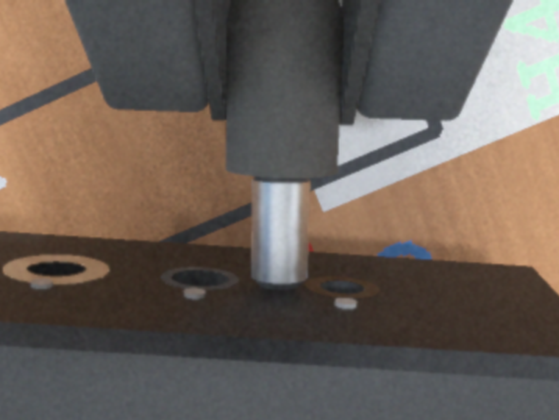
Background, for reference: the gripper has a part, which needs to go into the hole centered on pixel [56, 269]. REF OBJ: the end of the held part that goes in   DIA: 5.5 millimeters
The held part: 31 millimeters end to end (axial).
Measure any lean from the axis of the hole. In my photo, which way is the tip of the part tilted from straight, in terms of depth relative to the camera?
Toward the camera
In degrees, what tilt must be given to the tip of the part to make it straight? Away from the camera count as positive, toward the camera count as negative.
+3.3°
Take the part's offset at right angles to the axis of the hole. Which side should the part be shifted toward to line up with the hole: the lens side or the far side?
the far side
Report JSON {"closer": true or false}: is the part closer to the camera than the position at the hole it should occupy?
{"closer": true}
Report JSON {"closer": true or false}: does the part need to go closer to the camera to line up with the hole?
{"closer": false}
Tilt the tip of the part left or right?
Left
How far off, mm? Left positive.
-21.8 mm
